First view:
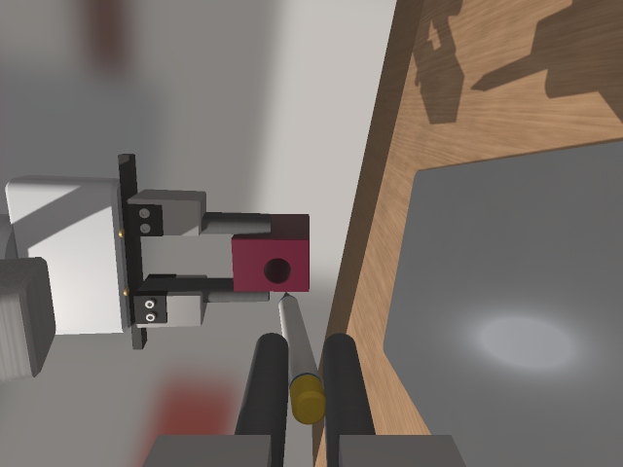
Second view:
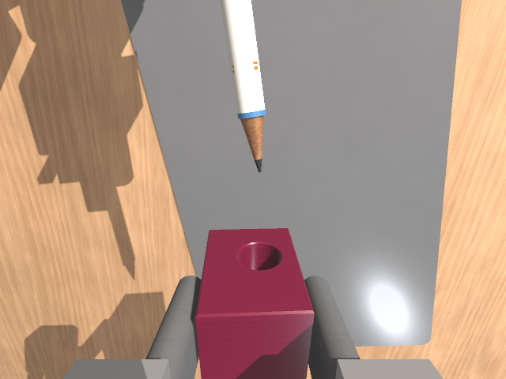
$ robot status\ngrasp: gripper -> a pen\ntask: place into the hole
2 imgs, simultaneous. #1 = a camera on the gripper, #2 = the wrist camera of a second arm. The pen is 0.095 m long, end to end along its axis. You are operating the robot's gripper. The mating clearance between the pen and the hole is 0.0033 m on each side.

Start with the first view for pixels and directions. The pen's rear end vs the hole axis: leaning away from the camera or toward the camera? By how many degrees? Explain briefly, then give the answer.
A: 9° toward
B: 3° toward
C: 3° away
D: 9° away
Leading end at (286, 292)
50 mm back along its center line: (294, 333)
If it were straight, that would be at (278, 352)
The difference has a component of 20.0 px toward the camera
At about 2.44 px/mm, that's 20.0 / 2.44 = 8.2 mm
Its rear end leans asin(8.2 / 50) = 9° that way, so its leading end points away from the camera
Answer: A
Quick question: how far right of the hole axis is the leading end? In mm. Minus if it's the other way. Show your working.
Leading end at (286, 292), hole at (277, 270)
Gap along the axis ≈ 28.5 mm
Pushed straight in, it lands at (288, 271)
Its miss has a component of 10.8 px right
Scale that way ≈ 1.76 px/mm
Offset = 10.8 / 1.76 = 6.1 mm
Answer: 6.1
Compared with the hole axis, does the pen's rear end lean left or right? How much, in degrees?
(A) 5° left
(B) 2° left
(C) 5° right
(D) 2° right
C
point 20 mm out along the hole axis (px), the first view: (274, 285)
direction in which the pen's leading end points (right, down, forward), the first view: [-0.13, -0.13, 0.98]
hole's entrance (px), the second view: (259, 255)
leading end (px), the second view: (259, 172)
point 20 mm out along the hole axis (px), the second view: (260, 203)
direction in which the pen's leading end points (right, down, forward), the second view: [0.14, 0.94, 0.30]
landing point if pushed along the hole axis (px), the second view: (258, 244)
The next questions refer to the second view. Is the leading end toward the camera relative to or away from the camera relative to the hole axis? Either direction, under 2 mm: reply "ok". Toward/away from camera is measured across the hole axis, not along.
away
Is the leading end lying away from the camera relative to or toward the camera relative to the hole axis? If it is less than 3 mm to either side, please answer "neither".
away
